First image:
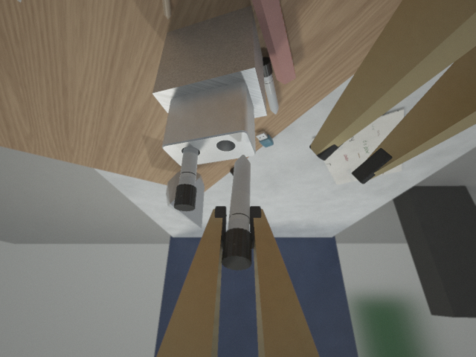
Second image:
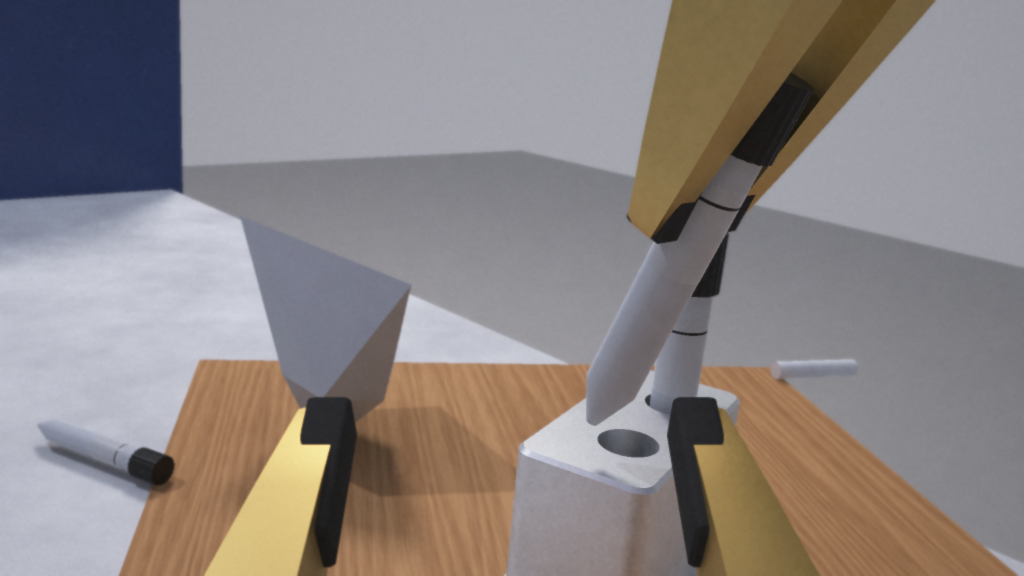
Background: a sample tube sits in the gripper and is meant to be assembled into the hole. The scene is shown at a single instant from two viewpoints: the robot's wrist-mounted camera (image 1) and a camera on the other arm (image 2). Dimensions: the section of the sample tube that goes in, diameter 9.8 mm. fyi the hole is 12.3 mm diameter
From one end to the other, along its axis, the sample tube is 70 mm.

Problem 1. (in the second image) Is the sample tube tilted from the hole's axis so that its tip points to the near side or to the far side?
far side

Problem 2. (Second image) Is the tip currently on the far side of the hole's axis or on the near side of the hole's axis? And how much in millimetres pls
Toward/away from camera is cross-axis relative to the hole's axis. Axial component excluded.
near side, 8.2 mm

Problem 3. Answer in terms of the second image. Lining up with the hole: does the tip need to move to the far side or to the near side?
far side

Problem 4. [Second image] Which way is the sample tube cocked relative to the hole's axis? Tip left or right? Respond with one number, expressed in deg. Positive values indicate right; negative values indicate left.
-18

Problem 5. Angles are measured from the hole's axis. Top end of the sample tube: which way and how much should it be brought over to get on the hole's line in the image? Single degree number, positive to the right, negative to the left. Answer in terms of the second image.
-18°
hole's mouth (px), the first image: (225, 145)
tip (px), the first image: (243, 156)
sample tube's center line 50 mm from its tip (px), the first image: (239, 221)
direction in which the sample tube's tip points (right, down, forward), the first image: [0.05, -0.68, 0.73]
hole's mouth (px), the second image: (628, 442)
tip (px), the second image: (592, 421)
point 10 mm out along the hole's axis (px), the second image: (634, 395)
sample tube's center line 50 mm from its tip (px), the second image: (714, 189)
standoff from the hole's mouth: 7.1 mm
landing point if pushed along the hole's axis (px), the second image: (587, 455)
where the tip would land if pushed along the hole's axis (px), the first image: (243, 146)

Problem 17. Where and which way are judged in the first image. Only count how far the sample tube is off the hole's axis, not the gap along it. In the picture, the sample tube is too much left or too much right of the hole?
Too much right
